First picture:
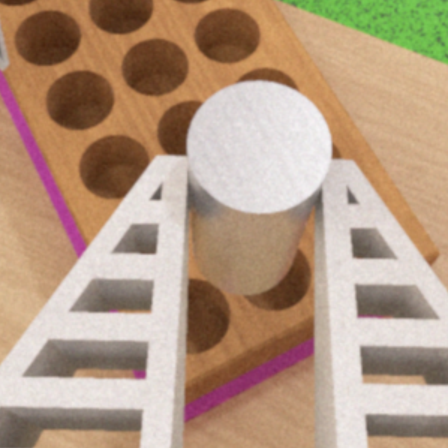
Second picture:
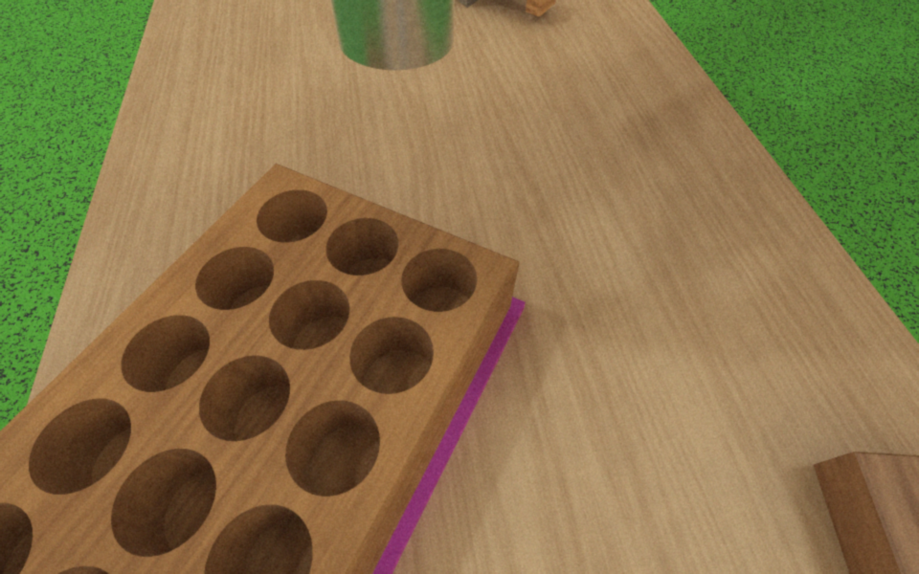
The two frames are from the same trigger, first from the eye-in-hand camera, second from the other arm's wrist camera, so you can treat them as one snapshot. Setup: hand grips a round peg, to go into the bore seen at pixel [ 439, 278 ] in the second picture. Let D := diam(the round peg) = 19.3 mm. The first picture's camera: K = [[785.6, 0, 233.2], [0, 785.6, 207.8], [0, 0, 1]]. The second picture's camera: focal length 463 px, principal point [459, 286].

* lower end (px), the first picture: [243, 245]
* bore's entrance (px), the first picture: [192, 315]
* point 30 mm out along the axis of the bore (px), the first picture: [186, 281]
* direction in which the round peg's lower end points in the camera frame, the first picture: [-0.03, 0.34, 0.94]
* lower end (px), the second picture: [396, 38]
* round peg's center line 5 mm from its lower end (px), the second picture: [394, 7]
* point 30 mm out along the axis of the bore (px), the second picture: [435, 199]
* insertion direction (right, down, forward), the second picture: [-0.01, 0.53, 0.85]
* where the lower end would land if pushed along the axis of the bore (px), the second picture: [418, 246]
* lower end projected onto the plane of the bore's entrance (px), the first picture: [239, 321]

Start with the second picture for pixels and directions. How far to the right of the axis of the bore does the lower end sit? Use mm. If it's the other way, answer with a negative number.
-4.7

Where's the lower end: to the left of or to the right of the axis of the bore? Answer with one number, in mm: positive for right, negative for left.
-4.7

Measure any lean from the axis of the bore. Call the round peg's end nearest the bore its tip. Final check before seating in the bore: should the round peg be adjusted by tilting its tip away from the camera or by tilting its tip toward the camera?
It should be adjusted by tilting its tip 3° away from the camera.

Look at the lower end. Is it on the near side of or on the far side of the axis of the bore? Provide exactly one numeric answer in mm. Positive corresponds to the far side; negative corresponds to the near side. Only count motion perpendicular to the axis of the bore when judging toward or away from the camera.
11.1
